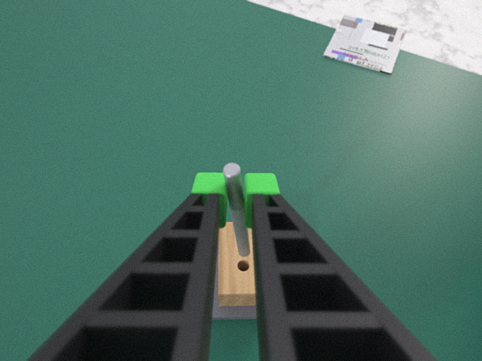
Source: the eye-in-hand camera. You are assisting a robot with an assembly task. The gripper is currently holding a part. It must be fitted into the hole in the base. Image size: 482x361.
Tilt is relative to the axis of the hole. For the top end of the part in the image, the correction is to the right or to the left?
right
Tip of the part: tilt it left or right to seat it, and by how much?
Left by 5°
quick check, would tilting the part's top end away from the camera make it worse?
no
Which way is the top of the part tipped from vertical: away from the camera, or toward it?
toward
